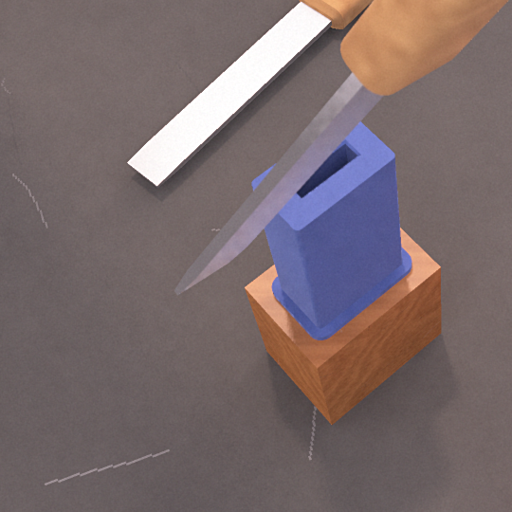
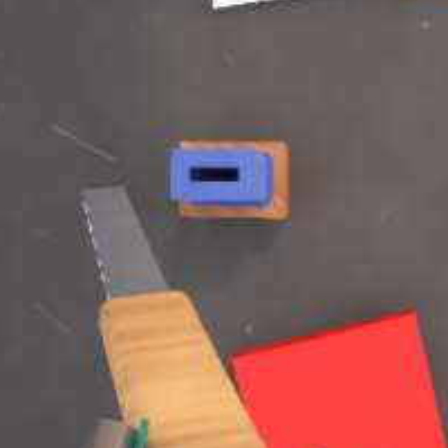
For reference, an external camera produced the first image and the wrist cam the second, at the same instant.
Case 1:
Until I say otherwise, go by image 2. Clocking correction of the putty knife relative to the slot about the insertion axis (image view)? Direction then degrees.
CW 2 deg
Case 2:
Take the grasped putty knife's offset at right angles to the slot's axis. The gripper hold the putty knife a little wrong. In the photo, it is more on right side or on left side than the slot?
Left side
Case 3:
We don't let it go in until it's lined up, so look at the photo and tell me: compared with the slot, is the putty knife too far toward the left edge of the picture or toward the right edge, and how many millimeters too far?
Toward the left edge, 30.4 mm
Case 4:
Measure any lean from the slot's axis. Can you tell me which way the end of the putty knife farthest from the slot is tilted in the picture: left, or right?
Right
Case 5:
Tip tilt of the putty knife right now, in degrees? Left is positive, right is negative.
+22°
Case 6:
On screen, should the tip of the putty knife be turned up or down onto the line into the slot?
down
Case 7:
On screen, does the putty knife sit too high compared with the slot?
No
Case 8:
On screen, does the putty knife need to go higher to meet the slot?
Yes
